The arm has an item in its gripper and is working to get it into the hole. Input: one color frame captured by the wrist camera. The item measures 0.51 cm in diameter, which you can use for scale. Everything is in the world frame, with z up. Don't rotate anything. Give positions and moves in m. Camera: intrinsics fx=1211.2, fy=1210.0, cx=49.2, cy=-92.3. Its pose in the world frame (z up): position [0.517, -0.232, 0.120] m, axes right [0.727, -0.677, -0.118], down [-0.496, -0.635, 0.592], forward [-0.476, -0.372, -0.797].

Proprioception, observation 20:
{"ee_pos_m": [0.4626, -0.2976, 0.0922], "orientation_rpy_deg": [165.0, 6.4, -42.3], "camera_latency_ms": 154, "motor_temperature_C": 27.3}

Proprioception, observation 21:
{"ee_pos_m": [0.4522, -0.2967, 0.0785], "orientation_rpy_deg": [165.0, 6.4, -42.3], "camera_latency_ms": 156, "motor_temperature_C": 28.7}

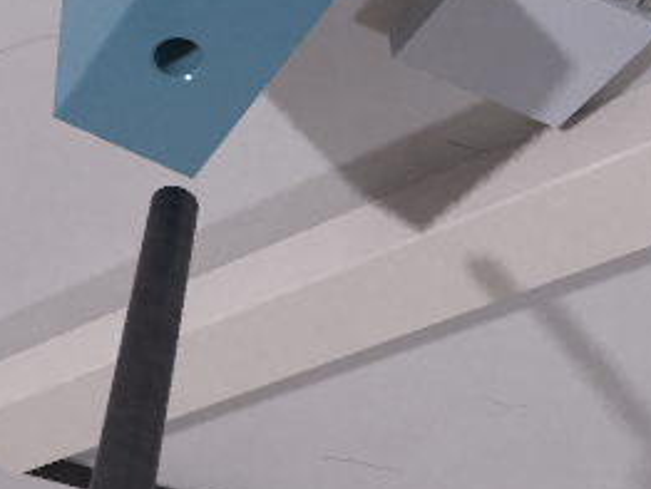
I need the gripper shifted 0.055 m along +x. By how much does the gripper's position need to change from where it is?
[0.0550, 0.0000, 0.0000]
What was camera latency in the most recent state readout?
156 ms
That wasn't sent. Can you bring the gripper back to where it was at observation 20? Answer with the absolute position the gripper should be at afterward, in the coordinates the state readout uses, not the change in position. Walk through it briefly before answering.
Now at [0.4522, -0.2967, 0.0785]
Move by [0.0104, -0.0009, 0.0137]
x: 0.4522 + 0.0104 = 0.4626
y: -0.2967 - 0.0009 = -0.2976
z: 0.0785 + 0.0137 = 0.0922
Answer: [0.4626, -0.2976, 0.0922]
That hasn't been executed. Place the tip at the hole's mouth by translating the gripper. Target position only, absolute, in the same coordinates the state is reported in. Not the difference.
[0.4562, -0.2916, 0.0631]
